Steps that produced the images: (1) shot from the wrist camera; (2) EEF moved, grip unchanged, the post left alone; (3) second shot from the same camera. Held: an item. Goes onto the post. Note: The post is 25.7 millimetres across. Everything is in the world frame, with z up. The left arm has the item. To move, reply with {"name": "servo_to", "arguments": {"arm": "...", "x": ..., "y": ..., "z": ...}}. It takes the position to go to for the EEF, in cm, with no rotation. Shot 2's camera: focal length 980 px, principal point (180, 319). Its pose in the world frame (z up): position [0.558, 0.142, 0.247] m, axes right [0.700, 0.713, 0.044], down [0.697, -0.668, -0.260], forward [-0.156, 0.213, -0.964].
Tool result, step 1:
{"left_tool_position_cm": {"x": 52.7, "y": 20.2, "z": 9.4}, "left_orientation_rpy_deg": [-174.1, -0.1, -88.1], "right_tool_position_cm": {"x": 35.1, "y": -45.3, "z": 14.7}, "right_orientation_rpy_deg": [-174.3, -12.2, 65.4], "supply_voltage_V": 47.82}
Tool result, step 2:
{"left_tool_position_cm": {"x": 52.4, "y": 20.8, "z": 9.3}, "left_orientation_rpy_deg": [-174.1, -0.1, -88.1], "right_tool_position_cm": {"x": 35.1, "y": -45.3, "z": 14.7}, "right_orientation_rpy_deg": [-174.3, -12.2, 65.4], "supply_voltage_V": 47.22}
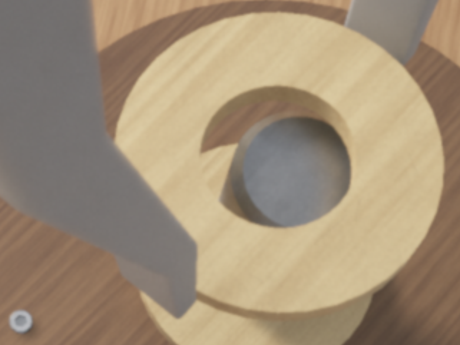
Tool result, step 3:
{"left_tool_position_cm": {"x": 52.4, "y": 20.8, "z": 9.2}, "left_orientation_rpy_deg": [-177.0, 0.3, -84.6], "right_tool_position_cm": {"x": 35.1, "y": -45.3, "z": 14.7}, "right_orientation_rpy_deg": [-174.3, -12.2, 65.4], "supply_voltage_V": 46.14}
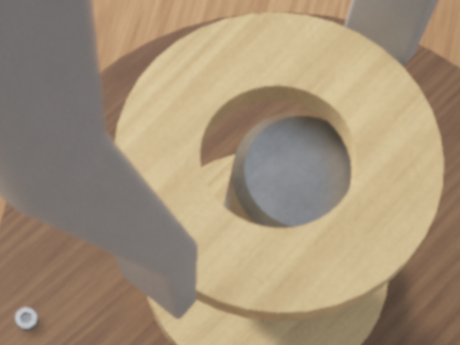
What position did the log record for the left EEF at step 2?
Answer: {"x": 52.4, "y": 20.8, "z": 9.3}

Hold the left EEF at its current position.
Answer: {"name": "servo_to", "arguments": {"arm": "left", "x": 52.4, "y": 20.8, "z": 9.2}}
